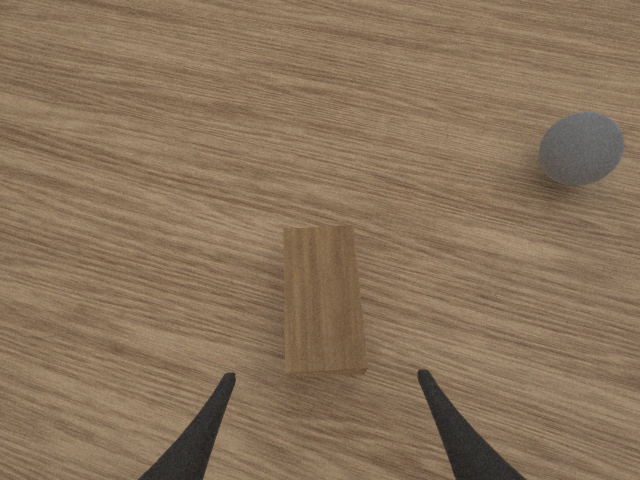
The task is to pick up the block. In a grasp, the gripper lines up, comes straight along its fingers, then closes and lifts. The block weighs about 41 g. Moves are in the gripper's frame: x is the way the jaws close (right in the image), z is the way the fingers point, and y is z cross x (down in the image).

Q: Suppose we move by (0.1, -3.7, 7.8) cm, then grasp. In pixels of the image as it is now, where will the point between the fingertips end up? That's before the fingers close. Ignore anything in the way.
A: (325, 232)

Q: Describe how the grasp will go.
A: The fingers miss it, and close on air.

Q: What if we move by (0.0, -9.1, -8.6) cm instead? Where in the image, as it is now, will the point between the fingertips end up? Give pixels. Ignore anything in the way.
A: (320, 50)

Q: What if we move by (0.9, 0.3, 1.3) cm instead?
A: (349, 364)
